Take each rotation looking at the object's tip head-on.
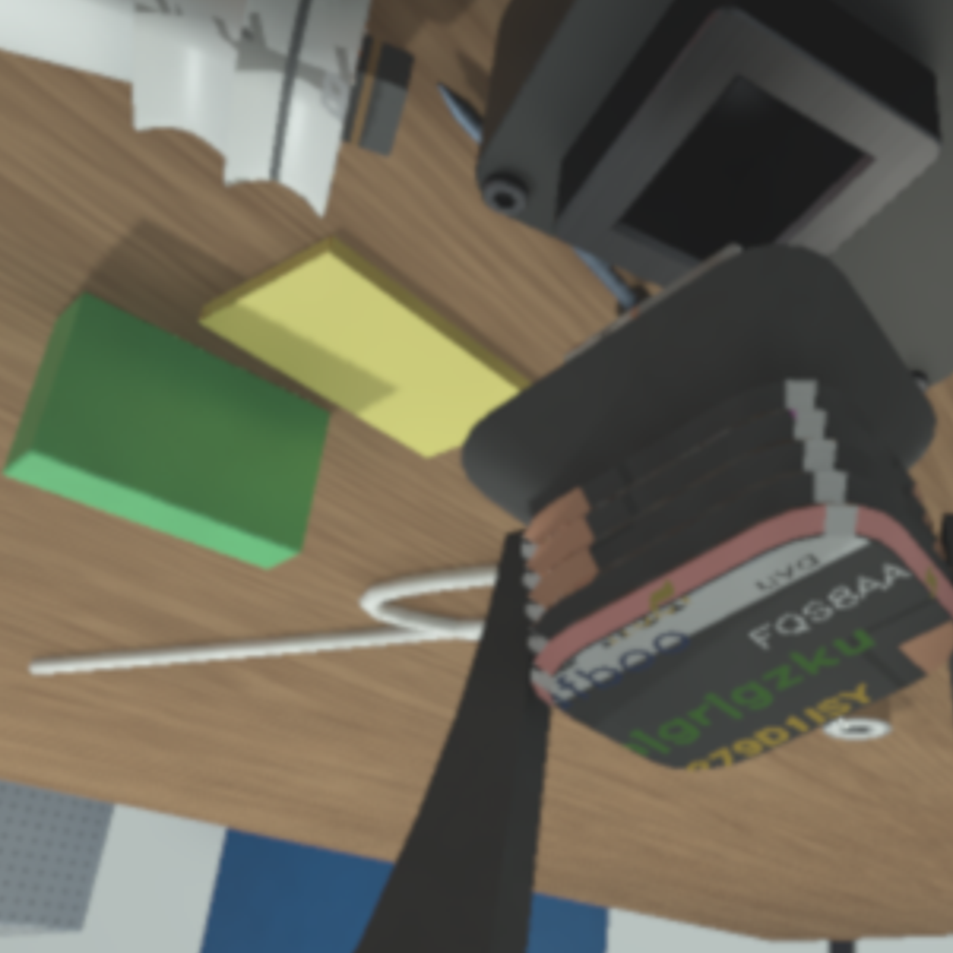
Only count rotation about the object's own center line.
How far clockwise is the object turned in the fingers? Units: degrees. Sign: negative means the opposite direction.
27.6

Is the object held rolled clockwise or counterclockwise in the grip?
clockwise
